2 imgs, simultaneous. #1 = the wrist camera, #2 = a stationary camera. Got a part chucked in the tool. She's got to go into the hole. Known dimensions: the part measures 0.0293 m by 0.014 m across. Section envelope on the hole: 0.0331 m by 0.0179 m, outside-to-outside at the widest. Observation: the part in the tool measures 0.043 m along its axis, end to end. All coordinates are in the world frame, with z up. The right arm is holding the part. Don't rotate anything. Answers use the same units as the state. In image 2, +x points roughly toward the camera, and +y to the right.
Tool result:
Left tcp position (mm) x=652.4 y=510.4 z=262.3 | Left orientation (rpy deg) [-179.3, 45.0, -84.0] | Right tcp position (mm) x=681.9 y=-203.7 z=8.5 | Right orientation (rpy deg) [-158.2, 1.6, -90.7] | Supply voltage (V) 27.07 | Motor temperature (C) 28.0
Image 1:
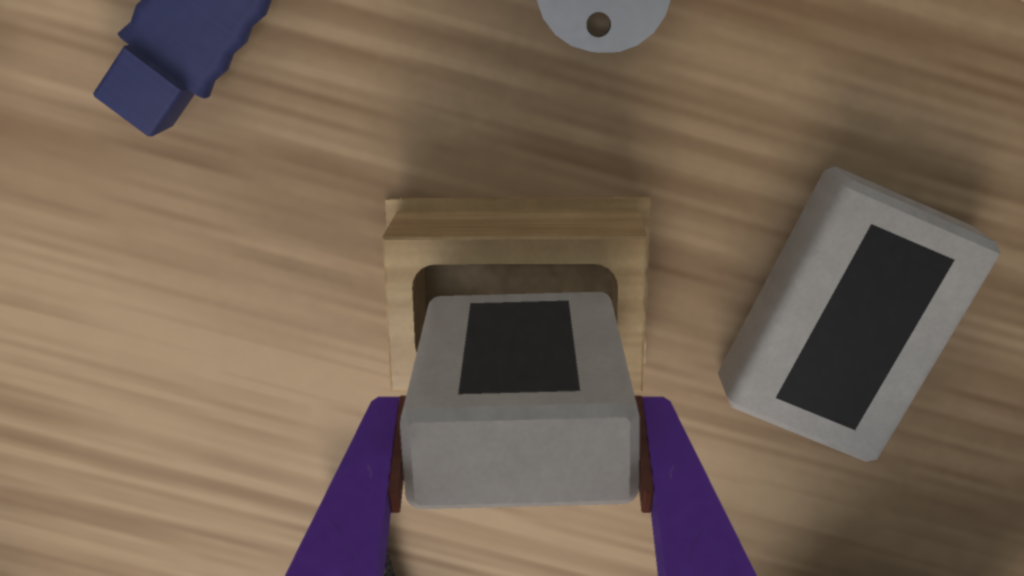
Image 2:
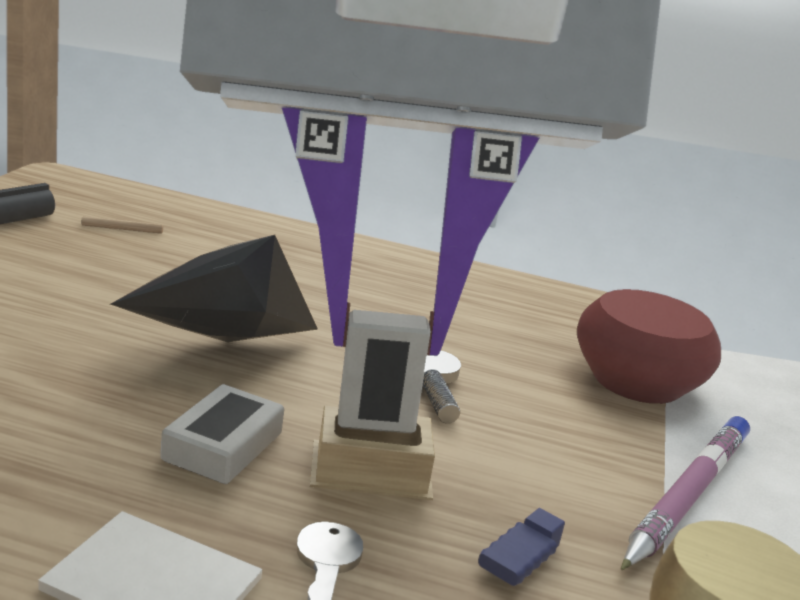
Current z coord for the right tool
8.5 mm
